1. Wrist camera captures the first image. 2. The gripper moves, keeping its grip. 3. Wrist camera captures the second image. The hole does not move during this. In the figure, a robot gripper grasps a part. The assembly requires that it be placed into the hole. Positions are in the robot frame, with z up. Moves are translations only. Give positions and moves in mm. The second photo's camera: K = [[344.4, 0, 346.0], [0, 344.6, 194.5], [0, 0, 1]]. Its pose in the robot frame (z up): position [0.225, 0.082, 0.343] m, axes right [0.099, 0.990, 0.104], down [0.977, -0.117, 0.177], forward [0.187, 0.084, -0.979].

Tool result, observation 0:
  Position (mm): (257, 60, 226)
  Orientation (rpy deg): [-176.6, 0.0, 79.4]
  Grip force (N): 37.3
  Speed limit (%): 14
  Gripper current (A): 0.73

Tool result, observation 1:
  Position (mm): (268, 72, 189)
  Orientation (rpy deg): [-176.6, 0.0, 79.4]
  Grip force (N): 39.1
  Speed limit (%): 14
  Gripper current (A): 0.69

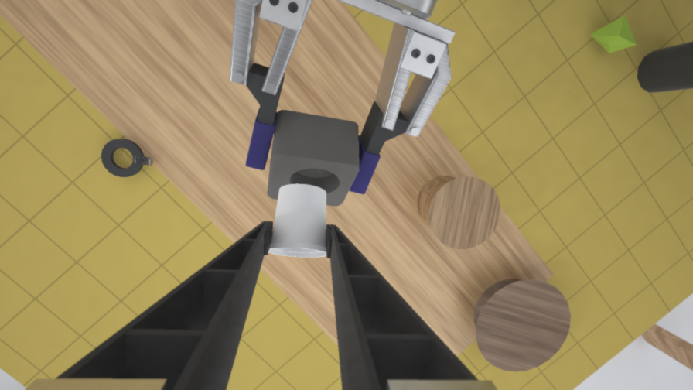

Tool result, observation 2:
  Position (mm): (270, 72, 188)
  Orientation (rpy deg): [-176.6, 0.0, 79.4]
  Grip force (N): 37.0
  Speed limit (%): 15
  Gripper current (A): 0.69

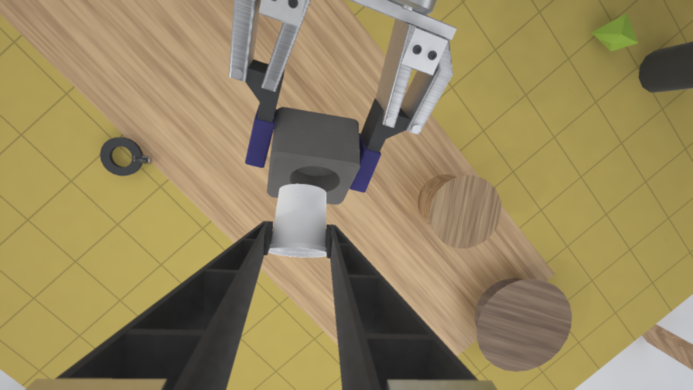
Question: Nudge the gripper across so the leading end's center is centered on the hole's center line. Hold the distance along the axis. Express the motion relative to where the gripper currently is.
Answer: (10, 4, -11)
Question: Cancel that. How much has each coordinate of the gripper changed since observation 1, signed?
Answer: (2, 0, -1)
